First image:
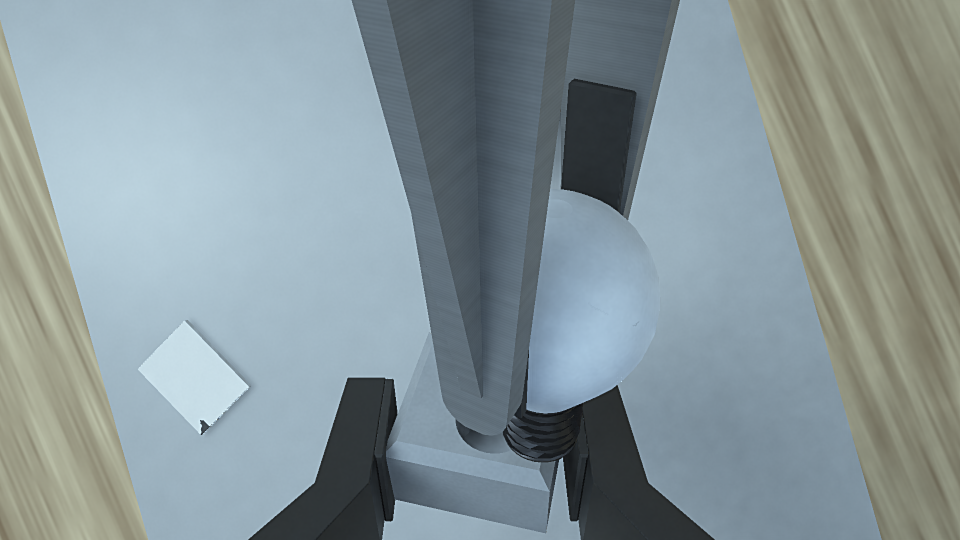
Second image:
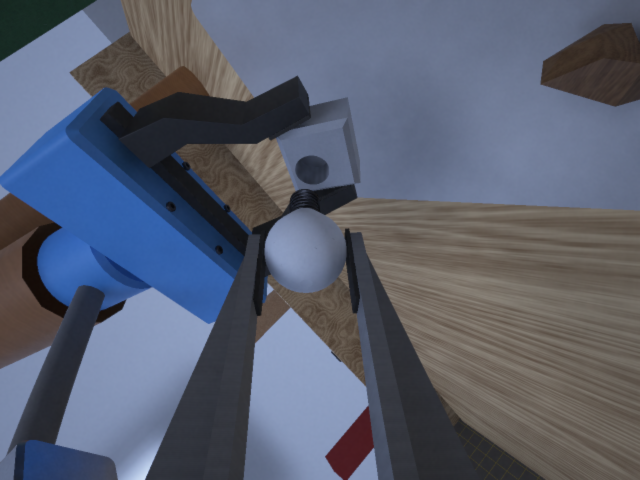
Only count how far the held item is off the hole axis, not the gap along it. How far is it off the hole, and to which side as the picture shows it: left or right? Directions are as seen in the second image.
2 mm to the left

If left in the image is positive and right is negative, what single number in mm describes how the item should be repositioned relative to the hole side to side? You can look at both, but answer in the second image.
-2 mm

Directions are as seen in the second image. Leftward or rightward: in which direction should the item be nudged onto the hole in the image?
Rightward

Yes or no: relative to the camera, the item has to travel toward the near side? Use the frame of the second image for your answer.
Yes

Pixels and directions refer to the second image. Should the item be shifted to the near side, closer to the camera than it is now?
Yes

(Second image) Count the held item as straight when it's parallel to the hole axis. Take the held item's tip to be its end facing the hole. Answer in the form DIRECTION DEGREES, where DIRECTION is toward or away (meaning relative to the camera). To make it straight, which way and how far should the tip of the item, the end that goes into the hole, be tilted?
toward 3

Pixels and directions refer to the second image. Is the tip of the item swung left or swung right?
It's swung left.
